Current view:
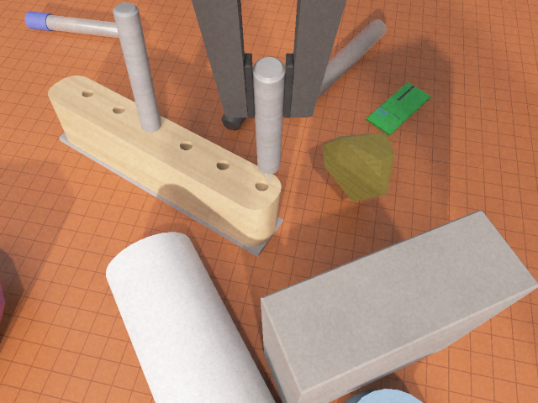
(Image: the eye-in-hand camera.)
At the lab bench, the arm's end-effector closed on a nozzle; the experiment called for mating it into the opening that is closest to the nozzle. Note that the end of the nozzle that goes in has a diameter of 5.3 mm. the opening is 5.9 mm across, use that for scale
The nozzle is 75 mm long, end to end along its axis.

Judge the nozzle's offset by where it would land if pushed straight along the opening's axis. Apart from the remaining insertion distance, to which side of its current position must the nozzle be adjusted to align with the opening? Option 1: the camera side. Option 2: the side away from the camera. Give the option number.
1

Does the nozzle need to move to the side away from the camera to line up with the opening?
No

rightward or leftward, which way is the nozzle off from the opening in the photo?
rightward

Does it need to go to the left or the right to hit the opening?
left

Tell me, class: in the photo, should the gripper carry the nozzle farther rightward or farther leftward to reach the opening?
It should carry it farther leftward.

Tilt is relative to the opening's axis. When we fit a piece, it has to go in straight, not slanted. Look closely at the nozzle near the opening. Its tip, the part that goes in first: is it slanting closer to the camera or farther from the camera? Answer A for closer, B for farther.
B

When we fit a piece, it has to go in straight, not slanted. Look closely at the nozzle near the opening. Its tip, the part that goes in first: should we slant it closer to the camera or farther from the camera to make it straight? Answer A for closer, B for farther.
A

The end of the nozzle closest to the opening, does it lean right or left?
It leans right.

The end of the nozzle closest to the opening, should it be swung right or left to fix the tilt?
It should be swung left.

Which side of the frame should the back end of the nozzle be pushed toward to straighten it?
Right
